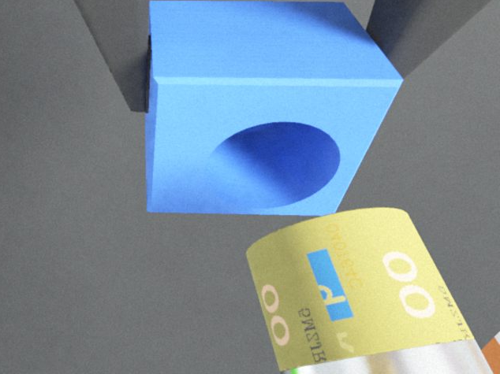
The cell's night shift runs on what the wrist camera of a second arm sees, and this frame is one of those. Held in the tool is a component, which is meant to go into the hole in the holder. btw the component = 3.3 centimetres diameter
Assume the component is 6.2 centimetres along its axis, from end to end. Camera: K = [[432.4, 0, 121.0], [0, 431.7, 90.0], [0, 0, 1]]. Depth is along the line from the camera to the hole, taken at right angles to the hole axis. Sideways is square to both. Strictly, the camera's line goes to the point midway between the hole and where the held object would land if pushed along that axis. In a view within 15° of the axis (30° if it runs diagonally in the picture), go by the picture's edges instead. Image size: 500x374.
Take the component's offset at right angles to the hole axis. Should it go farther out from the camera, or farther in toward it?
Farther out from the camera, 1.8 mm.
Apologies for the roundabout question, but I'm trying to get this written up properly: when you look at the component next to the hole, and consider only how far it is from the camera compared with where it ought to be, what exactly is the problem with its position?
It's too close to the camera
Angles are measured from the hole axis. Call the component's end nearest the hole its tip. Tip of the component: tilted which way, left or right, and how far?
2° to the left
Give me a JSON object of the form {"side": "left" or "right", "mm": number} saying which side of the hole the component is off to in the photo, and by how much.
{"side": "right", "mm": 6.3}
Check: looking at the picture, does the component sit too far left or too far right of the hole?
Too far right
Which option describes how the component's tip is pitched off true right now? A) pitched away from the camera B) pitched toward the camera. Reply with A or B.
B
